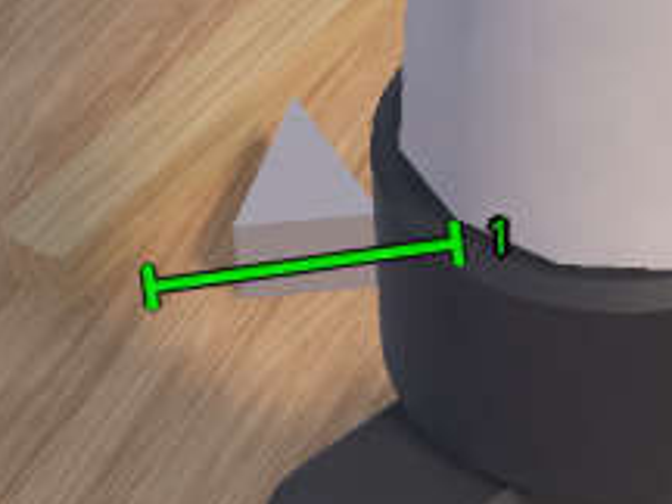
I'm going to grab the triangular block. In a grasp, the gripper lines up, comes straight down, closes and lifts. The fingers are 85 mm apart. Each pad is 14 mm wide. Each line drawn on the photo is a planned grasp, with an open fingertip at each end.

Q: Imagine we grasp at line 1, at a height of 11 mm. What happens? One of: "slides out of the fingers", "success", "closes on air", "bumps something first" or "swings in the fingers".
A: success
